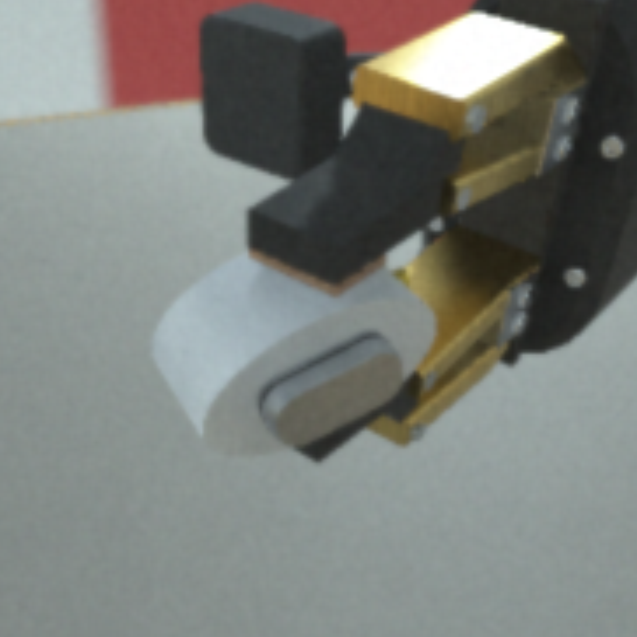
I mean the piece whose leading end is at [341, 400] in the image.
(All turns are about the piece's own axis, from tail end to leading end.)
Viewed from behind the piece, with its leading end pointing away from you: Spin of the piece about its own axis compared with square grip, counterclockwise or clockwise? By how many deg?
16° clockwise

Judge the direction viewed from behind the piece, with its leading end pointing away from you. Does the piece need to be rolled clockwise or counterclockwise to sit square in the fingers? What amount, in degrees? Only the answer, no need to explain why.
16° counterclockwise

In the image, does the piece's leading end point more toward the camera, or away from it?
toward
